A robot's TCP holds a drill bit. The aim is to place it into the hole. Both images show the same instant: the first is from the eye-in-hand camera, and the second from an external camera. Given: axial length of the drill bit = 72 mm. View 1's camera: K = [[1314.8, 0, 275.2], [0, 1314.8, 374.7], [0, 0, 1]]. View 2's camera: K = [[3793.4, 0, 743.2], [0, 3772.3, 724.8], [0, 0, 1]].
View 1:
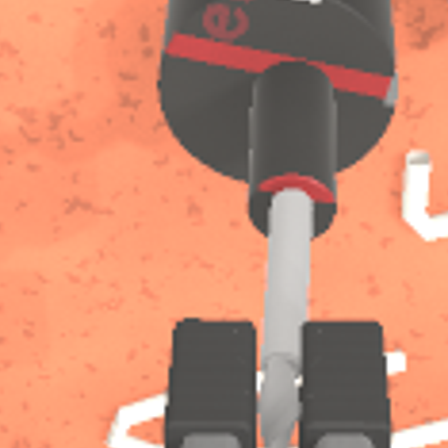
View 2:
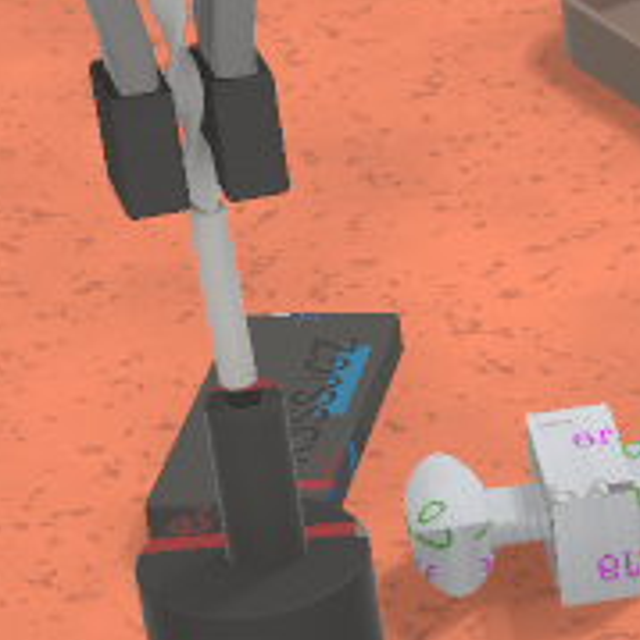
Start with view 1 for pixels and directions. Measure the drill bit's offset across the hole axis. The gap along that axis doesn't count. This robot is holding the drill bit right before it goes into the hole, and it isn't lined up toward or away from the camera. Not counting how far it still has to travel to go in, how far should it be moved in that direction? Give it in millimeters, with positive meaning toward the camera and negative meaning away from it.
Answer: -2.9 mm

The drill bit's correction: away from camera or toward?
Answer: Away from the camera.

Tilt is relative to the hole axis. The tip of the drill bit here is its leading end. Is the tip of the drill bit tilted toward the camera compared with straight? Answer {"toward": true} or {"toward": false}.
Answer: {"toward": true}

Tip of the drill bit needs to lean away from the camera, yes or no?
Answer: Yes

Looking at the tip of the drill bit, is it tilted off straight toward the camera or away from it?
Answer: Toward

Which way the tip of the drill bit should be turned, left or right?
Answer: It should be turned to the left.

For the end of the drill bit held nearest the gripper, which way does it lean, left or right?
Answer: left

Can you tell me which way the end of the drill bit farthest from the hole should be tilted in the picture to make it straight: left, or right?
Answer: Right
